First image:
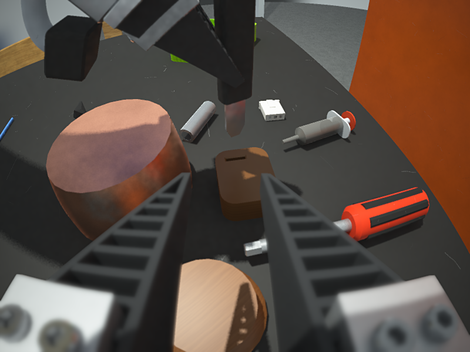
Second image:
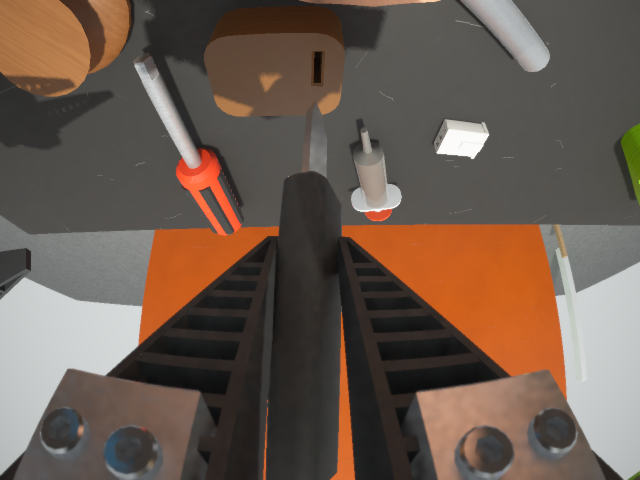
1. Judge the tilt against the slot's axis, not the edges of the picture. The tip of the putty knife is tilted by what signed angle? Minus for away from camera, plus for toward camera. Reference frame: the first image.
-2°

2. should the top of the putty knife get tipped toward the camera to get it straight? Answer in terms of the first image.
no

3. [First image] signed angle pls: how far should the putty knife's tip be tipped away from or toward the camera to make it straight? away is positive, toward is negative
-2°

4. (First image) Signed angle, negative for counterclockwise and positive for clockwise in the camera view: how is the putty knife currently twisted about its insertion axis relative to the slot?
-20°

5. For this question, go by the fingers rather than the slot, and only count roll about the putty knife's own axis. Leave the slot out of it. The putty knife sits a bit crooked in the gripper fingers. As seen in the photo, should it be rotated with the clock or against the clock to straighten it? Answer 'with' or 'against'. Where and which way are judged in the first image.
with

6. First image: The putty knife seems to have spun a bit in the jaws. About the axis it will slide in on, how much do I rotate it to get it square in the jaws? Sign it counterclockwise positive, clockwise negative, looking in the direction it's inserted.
-20°
